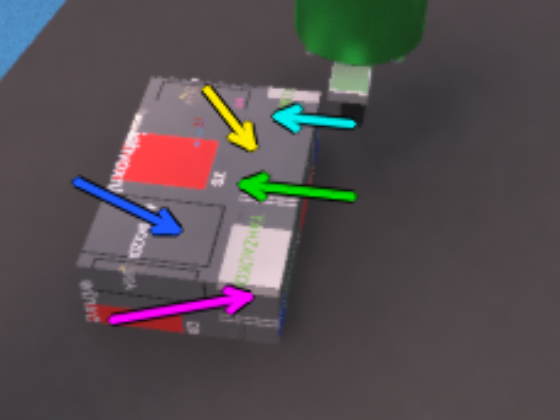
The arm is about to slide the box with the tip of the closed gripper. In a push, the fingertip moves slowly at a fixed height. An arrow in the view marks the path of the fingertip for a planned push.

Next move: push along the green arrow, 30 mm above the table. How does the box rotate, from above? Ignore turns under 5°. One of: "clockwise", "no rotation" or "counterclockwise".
no rotation
